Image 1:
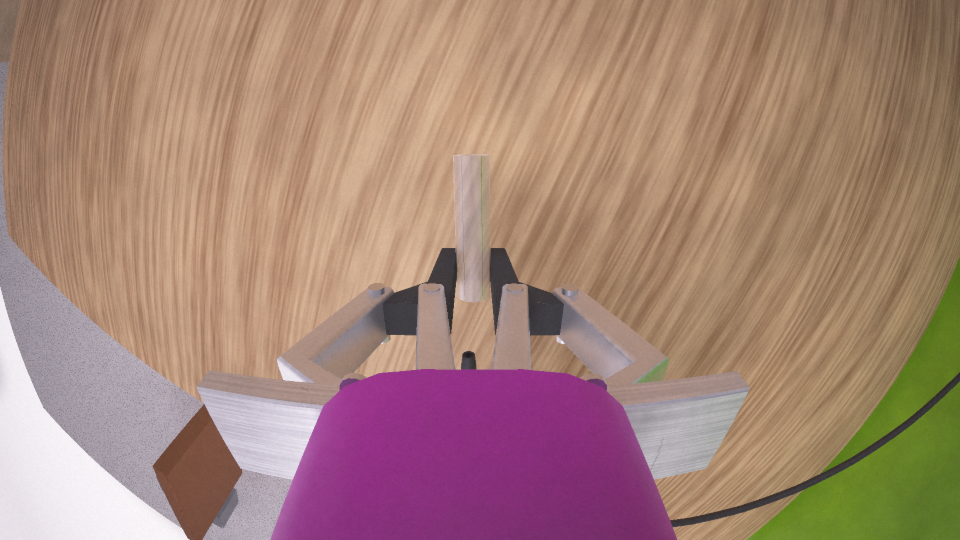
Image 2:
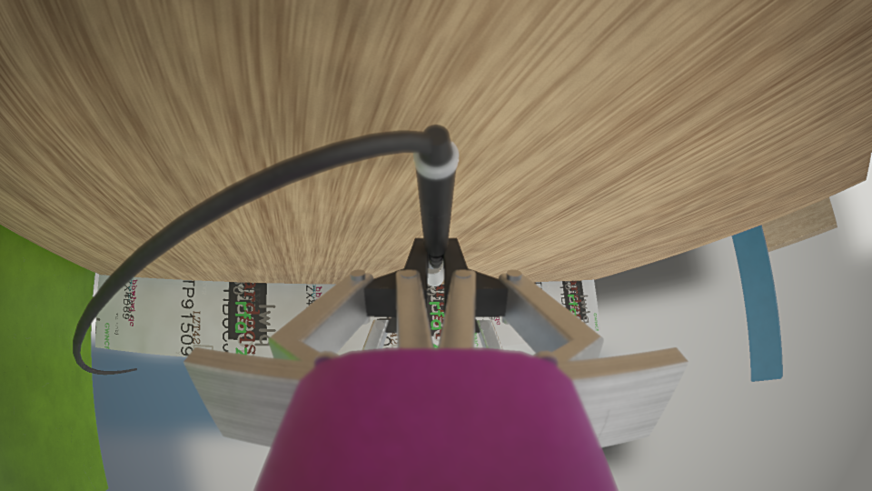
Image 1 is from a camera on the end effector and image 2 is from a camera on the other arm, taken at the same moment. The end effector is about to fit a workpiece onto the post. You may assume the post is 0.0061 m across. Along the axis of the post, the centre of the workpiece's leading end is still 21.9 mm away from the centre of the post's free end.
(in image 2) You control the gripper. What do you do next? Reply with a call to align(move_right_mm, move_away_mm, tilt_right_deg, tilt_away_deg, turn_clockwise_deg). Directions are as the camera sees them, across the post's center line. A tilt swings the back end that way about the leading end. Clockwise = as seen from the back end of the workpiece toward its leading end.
align(1.7, -6.1, -1, -3, 0)
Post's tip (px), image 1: (468, 354)
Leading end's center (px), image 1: (473, 295)
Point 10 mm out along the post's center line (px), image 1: (468, 332)
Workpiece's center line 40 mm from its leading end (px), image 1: (471, 183)
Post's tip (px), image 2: (436, 263)
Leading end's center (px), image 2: (432, 262)
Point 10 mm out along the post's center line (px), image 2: (436, 268)
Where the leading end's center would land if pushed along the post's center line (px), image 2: (431, 250)
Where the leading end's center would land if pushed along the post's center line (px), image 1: (473, 345)
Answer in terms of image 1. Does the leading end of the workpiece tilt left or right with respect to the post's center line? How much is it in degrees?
Right, 1.1°
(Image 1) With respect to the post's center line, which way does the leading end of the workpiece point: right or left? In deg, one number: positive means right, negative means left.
+1.1
